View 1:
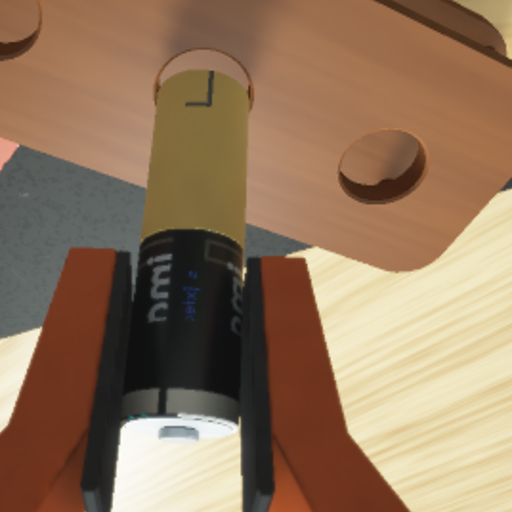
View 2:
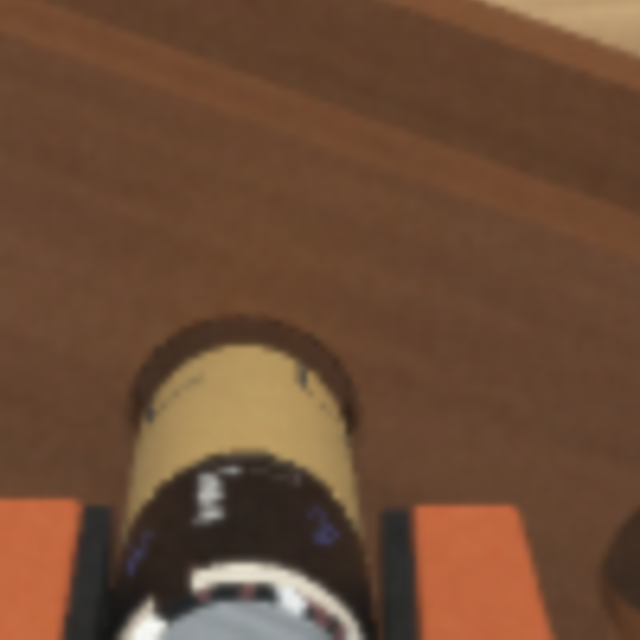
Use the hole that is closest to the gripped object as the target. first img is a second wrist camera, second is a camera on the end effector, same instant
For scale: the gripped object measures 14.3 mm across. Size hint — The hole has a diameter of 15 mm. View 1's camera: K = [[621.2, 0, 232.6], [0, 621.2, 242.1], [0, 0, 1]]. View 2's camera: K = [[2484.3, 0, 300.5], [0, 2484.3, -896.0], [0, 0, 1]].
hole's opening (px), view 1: [203, 96]
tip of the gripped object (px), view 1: [203, 99]
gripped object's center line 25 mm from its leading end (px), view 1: [192, 242]
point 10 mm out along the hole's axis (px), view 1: [203, 128]
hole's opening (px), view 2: [243, 425]
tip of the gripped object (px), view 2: [242, 461]
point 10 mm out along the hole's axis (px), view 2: [237, 529]
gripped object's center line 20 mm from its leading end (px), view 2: [242, 555]
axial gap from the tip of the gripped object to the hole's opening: 2.6 mm
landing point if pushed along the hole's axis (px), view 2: [243, 435]
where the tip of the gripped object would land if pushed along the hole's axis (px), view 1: [203, 91]
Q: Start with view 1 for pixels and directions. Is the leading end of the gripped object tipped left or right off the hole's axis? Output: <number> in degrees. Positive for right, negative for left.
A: +2
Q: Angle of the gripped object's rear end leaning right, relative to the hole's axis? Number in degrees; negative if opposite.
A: -2
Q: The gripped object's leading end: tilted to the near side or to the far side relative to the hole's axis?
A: near side
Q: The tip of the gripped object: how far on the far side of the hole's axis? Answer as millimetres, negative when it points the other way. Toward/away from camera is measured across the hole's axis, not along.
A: -0.7
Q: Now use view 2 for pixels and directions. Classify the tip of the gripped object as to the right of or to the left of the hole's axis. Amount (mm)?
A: 0.1 mm right
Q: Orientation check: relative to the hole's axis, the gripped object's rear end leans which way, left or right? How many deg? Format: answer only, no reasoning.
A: 1° right
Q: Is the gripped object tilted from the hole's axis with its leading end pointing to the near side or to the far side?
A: far side
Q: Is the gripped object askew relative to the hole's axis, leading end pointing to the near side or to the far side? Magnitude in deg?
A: 23° to the far side
